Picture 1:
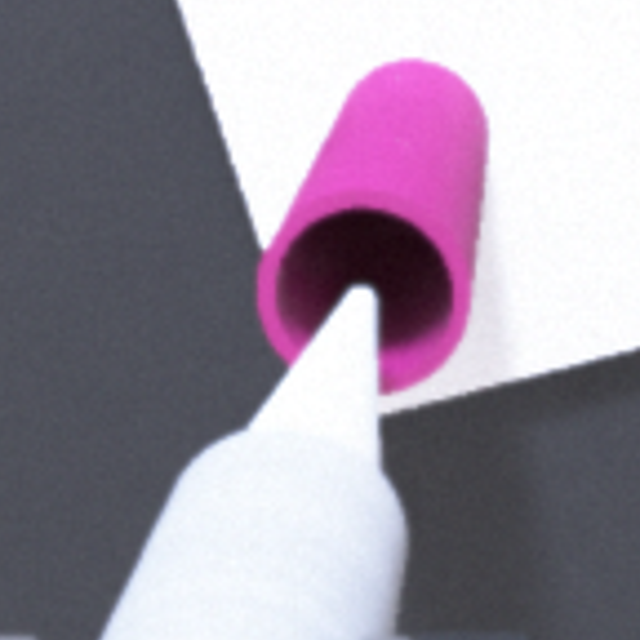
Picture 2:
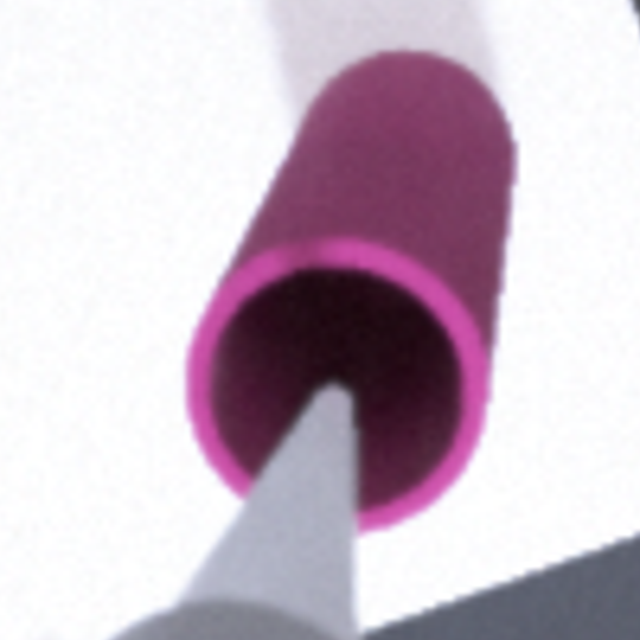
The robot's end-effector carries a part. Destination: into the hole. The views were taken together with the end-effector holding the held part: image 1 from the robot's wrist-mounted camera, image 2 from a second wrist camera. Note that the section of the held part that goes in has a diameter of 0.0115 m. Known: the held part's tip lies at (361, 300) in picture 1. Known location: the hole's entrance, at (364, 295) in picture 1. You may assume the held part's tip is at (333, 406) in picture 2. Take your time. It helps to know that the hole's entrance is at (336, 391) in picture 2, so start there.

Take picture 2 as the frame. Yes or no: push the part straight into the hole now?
Yes. It's lined up and straight, so push it straight in.
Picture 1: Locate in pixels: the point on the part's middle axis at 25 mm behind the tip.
(332, 393)
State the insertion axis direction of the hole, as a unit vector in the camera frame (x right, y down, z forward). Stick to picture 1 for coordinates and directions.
[0.00, -0.37, 0.93]
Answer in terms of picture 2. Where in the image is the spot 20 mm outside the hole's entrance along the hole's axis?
(304, 493)
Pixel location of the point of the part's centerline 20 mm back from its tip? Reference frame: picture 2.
(301, 512)
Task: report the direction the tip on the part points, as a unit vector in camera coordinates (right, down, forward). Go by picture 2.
[0.00, -0.37, 0.93]
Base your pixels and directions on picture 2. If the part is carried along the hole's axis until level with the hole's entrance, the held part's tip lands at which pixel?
(337, 394)
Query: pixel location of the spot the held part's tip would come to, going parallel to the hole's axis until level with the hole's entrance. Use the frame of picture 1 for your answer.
(364, 292)
